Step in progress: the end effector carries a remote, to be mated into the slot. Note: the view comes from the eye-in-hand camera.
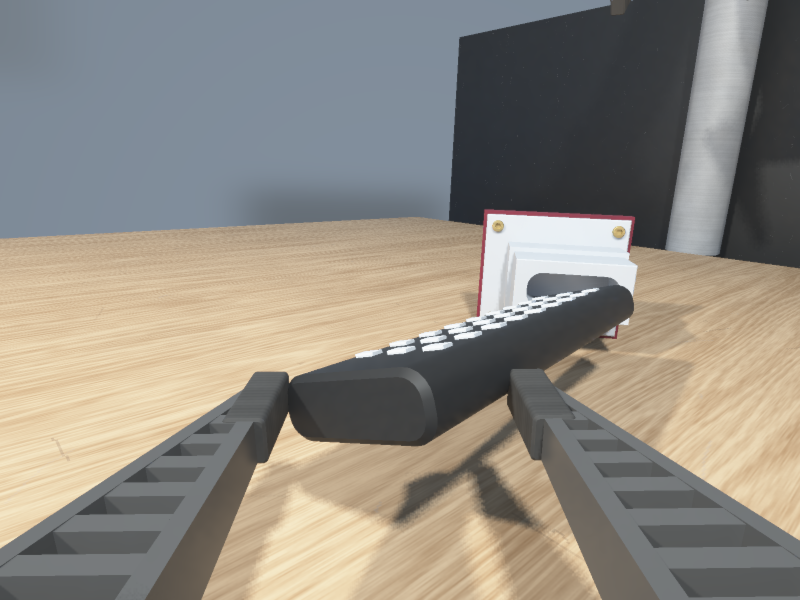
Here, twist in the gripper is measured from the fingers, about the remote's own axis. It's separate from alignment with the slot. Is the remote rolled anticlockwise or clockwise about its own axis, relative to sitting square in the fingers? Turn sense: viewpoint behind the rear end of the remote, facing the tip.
anticlockwise
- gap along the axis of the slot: 24.3 mm
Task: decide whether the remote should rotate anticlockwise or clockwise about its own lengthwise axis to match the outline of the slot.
clockwise
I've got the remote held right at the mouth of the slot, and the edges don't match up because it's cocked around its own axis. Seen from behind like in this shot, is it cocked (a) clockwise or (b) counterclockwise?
b
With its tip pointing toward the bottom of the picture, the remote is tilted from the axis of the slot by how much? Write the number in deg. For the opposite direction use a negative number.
4
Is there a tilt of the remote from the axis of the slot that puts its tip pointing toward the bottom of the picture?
yes
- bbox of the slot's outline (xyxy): [526, 273, 620, 311]
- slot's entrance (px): (572, 292)
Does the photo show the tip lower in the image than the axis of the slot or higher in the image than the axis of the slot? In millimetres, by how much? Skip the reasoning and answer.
lower, 0.1 mm
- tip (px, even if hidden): (583, 307)
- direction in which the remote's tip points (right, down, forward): [0.61, -0.13, 0.78]
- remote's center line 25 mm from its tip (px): (560, 317)
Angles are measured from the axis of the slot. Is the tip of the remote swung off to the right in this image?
Yes.
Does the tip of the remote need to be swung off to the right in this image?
No.
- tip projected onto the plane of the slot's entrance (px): (572, 292)
